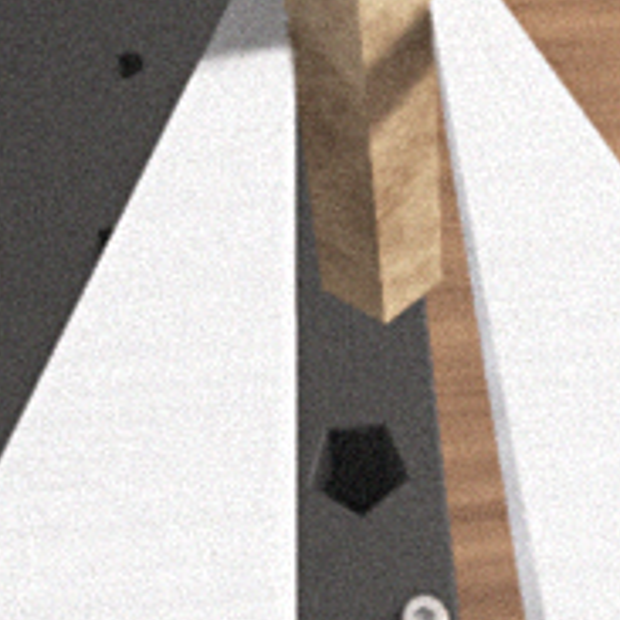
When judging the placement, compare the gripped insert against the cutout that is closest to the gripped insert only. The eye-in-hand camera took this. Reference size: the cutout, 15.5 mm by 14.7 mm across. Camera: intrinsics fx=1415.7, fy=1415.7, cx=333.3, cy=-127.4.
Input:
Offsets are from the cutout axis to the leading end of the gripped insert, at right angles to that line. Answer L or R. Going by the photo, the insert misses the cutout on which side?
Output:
R

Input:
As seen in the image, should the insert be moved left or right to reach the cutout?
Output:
Left

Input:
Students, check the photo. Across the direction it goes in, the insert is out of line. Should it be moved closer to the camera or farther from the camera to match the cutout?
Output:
Farther

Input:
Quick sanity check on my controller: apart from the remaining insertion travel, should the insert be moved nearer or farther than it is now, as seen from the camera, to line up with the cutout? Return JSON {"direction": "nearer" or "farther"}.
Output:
{"direction": "farther"}
